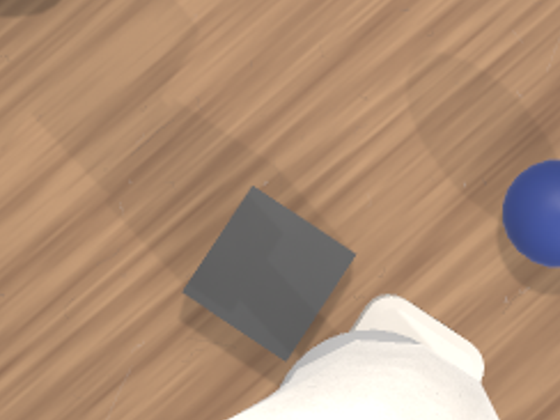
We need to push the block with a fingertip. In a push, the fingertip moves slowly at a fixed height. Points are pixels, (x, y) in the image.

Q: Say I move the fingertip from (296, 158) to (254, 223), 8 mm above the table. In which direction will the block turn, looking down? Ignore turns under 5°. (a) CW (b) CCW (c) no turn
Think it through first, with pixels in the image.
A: In the image, it goes mostly down.
The center of mass is at (270, 271).
The push's line passes left of the center of mass.
Pushing down, left of the center of mass, turns it counterclockwise.
Answer: b
